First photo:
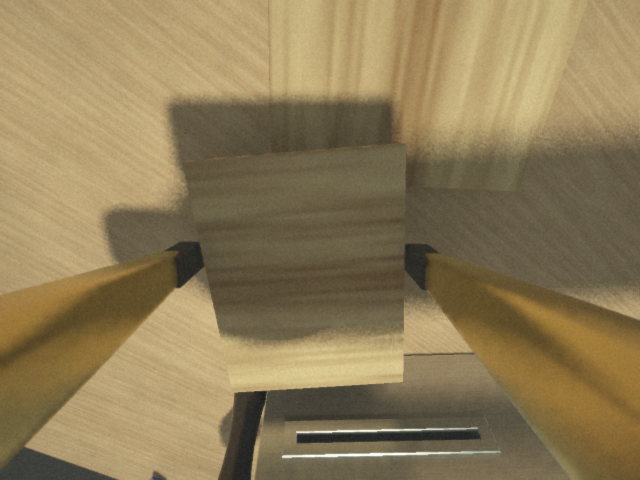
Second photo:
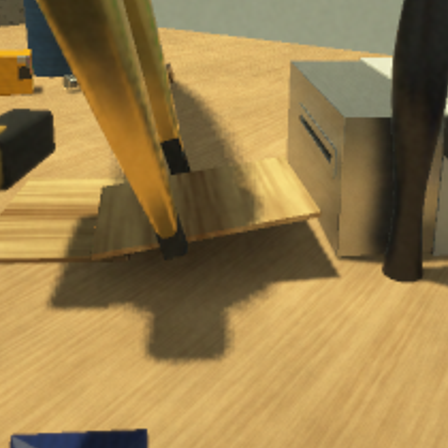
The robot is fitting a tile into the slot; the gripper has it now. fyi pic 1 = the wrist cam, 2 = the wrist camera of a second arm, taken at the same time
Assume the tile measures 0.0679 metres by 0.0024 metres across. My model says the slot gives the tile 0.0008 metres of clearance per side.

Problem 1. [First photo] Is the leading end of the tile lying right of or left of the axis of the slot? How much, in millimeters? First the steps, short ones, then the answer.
Leading end at (317, 385), slot at (387, 435)
Gap along the axis ≈ 11.5 mm
Pushed straight in, it lands at (317, 404)
Its miss has a component of 70.9 px left
Scale that way ≈ 2.53 px/mm
Offset = 70.9 / 2.53 = 28.0 mm
So: 28.0 mm left
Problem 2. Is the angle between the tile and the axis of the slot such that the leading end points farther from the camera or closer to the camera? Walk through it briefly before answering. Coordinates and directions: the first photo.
If it were straight, the tile would be seen about 39° from end-on
It's seen about 46° from end-on
Its tail end leans 46 - 39 = 7° farther from the camera, so its leading end points closer to the camera
So: closer
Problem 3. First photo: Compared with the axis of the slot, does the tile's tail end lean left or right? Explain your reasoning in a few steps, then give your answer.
Leading end at (317, 385)
50 mm back along its center line: (305, 273)
If it were straight, that would be at (313, 283)
The difference has a component of 9.9 px left
At about 2.92 px/mm, that's 9.9 / 2.92 = 3.4 mm
Its tail end leans asin(3.4 / 50) = 4° that way, so its leading end points right
So: left
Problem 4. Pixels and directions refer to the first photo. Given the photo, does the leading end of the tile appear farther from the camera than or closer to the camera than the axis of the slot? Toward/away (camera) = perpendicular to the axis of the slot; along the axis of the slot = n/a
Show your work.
The first photo: leading end at (317, 385), slot at (387, 435)
The second photo: leading end at (300, 183), slot at (313, 136)
Let g be the gap along the axis, d the offset away from the first photo's camera, and s the offset to the right in the first photo
s ≈ -28.0 mm
In the first photo it looks 11.2 mm out along the axis: 0.54 g + 0.83 d + 0.14 s = 11.2
In the second photo it looks 6.7 mm out along the axis: 0.98 g + 0.09 d + 0.2 s = 6.7
Solving: g = 11.6 mm, d = 10.7 mm
So: farther
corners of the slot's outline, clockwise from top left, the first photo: (296, 432), (477, 428), (481, 438), (296, 442)
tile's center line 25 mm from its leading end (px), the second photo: (247, 192)
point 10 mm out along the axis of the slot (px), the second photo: (294, 136)
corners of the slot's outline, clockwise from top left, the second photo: (300, 113), (331, 155), (330, 164), (300, 120)
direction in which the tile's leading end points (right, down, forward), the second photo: [0.97, -0.15, 0.18]
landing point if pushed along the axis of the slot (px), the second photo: (325, 182)
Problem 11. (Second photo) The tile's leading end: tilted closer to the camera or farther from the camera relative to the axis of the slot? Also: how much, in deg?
0°
